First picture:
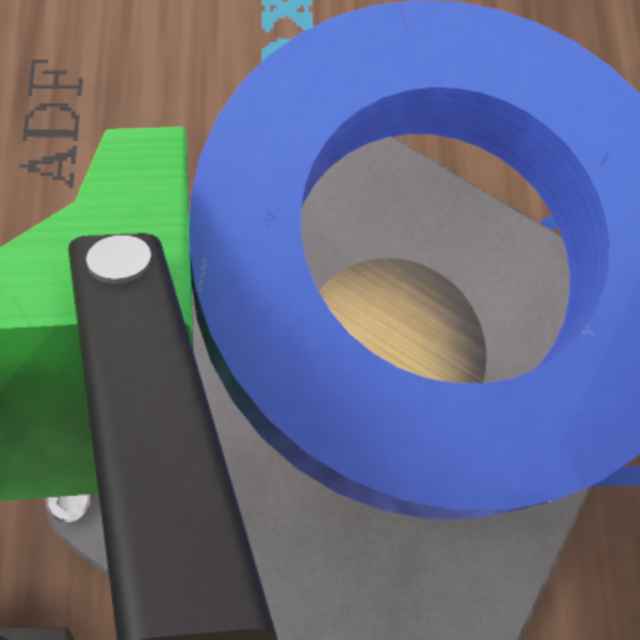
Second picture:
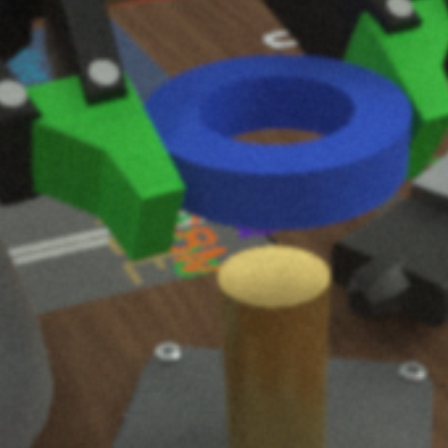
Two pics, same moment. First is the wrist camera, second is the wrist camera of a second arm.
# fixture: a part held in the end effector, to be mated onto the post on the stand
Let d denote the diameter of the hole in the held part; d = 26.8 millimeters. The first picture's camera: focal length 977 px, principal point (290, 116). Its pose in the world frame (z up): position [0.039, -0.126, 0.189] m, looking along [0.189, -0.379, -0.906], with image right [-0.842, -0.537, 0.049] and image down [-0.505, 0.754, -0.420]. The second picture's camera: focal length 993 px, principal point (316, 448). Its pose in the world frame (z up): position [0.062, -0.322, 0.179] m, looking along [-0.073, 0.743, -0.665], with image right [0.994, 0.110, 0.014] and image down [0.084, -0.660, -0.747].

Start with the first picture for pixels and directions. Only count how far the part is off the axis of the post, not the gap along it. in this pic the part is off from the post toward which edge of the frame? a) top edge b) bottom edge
a

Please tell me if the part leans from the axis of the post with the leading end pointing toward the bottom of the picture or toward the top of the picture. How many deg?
Down, 1 deg

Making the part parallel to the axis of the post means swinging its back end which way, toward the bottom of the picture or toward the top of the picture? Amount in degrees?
Down, 1 deg

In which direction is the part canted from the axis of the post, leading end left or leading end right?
Left

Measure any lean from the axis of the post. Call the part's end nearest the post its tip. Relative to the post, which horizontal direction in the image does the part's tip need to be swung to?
Right
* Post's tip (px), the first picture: (393, 348)
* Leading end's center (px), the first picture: (431, 261)
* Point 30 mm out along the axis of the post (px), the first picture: (441, 280)
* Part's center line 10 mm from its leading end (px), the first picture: (455, 225)
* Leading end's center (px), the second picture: (278, 163)
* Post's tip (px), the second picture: (274, 275)
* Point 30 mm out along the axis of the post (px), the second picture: (271, 128)
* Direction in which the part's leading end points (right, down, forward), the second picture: [0.00, 0.72, 0.69]
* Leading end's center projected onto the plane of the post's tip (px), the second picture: (279, 283)
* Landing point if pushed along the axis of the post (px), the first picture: (393, 321)

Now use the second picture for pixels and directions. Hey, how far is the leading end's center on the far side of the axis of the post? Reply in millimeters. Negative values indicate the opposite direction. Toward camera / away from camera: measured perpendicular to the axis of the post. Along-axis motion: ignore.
-3

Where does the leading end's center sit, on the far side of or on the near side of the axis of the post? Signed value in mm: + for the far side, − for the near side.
-3
